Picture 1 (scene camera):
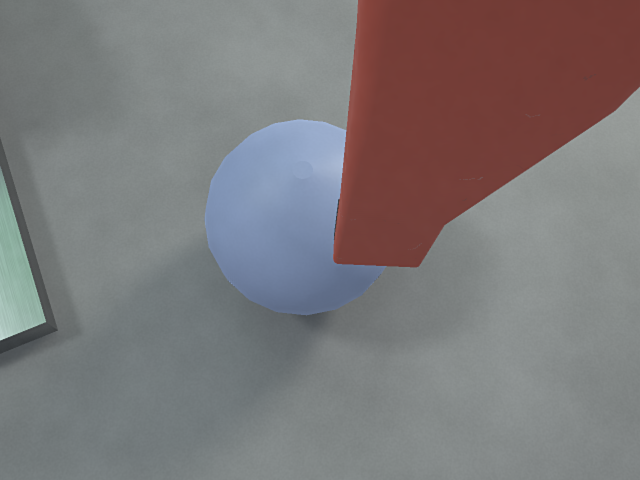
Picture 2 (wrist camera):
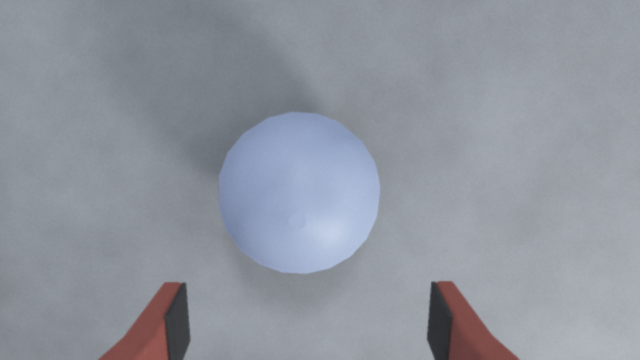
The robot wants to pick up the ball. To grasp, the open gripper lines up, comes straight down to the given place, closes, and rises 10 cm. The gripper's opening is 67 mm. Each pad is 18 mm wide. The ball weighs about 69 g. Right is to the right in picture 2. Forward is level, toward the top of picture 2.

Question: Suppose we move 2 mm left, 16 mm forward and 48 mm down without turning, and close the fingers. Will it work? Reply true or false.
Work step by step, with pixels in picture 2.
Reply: Open fingertips: (210, 202) and (394, 202)
Their height above the table: 37 mm
Way in: clear.
The fingers overlap it by 23 mm from their tips.
Width at the pads: 57 mm
Once gripped, the pads press on it about 10° from head-on.
Weight: about 69 g
Center of mass: (299, 192), 2 mm horizontally from the middle of where it's gripped
The pads can hold that.
Answer: true

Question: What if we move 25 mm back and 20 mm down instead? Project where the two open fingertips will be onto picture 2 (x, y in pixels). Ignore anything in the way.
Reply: (208, 345) and (410, 344)

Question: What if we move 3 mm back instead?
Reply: (189, 321) and (428, 320)

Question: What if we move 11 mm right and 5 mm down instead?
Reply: (232, 300) and (463, 299)
